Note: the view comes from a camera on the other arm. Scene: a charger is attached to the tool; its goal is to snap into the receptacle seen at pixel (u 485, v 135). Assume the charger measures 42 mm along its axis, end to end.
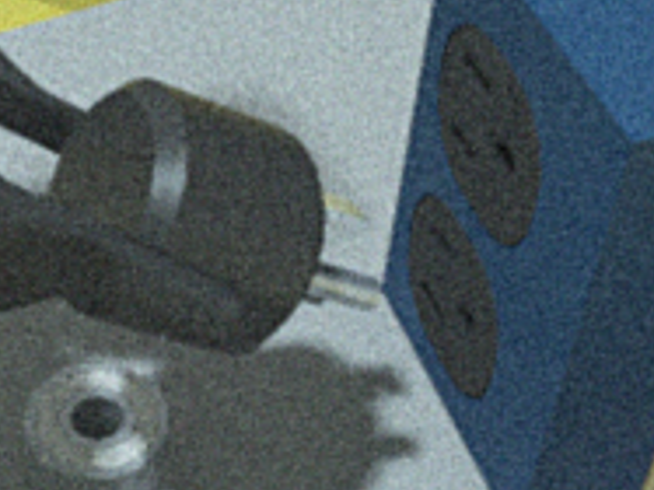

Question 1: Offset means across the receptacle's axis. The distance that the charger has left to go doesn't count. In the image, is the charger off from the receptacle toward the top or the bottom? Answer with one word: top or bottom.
bottom
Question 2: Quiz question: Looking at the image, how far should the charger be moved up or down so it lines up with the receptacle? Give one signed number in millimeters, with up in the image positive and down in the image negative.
+15.4 mm
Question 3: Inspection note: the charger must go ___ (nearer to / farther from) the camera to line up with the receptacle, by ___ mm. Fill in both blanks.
Nearer to, 2.8 mm
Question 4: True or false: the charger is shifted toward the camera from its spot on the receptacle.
False
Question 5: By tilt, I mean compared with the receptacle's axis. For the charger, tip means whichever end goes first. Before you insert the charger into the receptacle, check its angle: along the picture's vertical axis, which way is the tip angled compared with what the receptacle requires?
Down
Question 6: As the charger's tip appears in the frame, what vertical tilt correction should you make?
Tip tilted up
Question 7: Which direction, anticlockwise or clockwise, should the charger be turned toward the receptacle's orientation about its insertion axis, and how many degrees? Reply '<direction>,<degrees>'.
clockwise,14
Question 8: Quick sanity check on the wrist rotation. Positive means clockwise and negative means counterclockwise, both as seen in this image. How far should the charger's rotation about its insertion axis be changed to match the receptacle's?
14°
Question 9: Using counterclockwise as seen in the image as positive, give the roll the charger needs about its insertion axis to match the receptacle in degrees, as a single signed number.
-14
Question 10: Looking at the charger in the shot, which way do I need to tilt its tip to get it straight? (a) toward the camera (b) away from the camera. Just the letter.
a
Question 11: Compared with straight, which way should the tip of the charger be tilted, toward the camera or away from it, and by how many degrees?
Toward the camera, 20°
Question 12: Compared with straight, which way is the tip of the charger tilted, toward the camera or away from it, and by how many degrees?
Away from the camera, 20°
